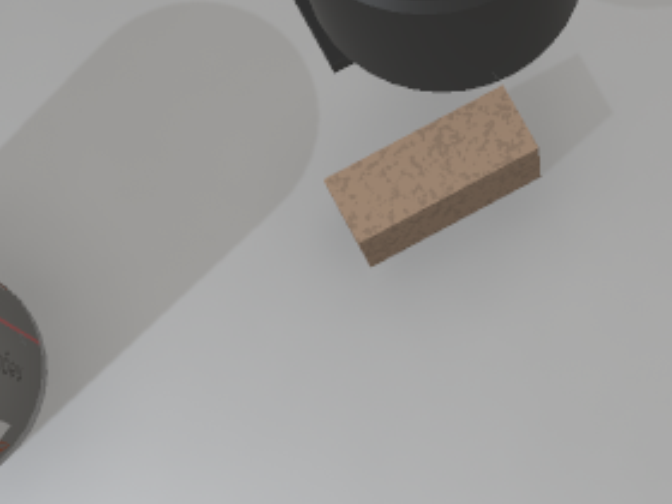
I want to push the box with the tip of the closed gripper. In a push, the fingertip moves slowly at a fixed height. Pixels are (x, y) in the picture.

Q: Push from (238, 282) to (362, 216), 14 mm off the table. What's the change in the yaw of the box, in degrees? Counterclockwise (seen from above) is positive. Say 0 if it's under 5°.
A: 0
